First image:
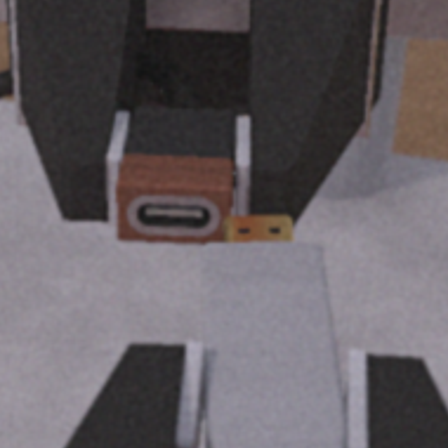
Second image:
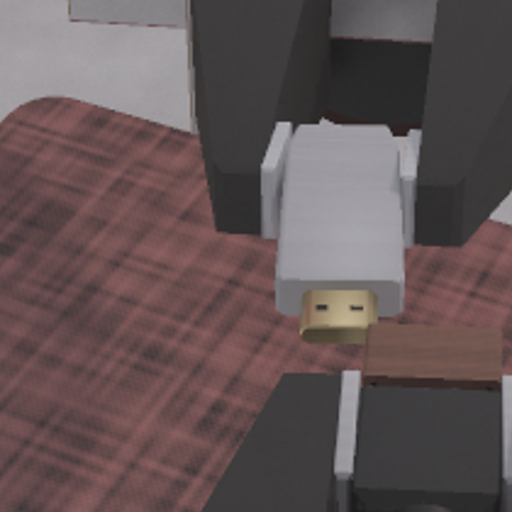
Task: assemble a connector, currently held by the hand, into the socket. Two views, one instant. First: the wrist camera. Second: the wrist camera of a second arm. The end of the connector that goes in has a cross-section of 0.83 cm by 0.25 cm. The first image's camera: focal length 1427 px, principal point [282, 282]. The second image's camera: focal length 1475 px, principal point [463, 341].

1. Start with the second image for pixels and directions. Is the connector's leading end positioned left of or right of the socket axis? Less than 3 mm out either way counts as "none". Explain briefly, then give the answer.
Tip at [338, 336], socket at [434, 350]
Gap along the axis ≈ 1.3 mm
Pushed straight in, it lands at [337, 344]
Its miss has a component of 96.5 px left
Scale that way ≈ 9.58 px/mm
Offset = 96.5 / 9.58 = 10.1 mm
So: Left
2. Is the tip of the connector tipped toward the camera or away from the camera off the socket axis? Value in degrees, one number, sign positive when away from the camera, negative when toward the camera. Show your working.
Tip at [338, 336]
30 mm back along its center line: [342, 191]
If it were straight, that would be at [360, 162]
The difference has a component of 27.8 px away from the camera
At about 6.58 px/mm, that's 27.8 / 6.58 = 4.2 mm
Its tail end leans asin(4.2 / 30) = 8° that way, so its tip points toward the camera
So: -8
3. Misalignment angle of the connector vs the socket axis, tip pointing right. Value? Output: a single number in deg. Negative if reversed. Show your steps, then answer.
Tip at [338, 336]
30 mm back along its center line: [342, 191]
If it were straight, that would be at [360, 162]
The difference has a component of 16.0 px left
At about 8.32 px/mm, that's 16.0 / 8.32 = 1.9 mm
Its tail end leans asin(1.9 / 30) = 4° that way, so its tip points right
So: 4
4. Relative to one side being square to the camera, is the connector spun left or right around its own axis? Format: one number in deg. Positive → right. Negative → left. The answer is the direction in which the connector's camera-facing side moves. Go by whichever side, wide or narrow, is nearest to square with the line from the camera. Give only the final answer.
-1
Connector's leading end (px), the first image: [257, 222]
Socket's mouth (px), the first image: [173, 215]
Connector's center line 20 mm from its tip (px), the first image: [267, 331]
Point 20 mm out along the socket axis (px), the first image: [161, 302]
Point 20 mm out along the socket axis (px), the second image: [440, 228]
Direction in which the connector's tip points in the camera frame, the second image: [0.05, 0.59, -0.81]
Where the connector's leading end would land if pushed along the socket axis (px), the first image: [257, 217]
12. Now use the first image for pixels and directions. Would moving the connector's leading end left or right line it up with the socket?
Left
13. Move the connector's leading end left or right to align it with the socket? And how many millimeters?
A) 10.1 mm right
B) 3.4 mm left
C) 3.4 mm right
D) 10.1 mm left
D
